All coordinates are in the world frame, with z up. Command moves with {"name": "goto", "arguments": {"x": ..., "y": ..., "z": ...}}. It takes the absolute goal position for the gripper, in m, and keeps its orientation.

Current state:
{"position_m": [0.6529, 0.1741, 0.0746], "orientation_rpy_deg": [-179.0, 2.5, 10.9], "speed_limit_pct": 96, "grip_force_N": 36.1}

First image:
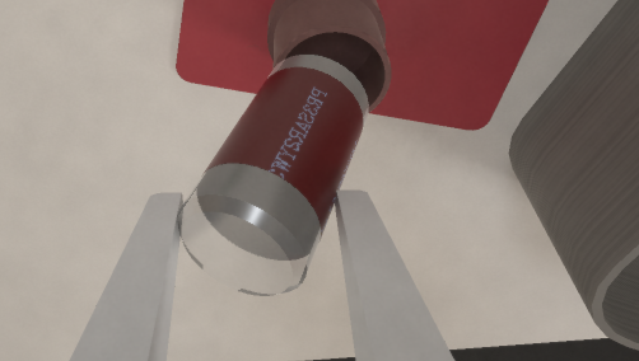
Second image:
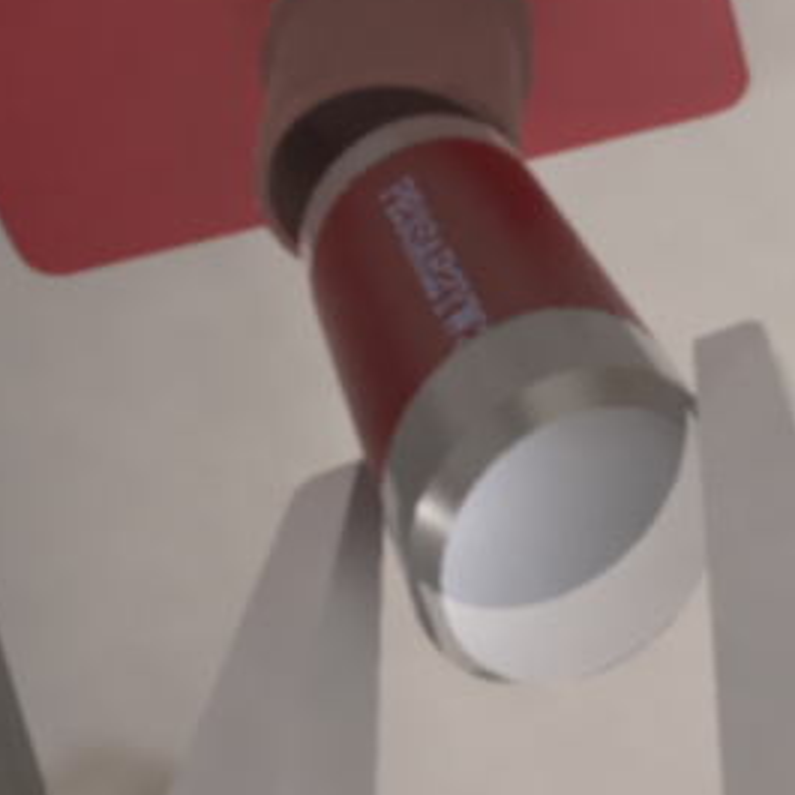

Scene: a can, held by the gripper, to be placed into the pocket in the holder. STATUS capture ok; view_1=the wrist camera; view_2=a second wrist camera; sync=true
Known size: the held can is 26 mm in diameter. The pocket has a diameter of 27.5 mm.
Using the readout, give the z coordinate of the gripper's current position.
0.0746 m
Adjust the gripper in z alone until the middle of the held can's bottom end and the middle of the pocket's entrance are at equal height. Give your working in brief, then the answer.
Now at [0.6529, 0.1741, 0.0746]
Move by [0.0000, 0.0000, -0.0079]
x: 0.6529 + 0.0000 = 0.6529
y: 0.1741 + 0.0000 = 0.1741
z: 0.0746 - 0.0079 = 0.0667
Answer: {"name": "goto", "arguments": {"x": 0.6529, "y": 0.1741, "z": 0.0667}}
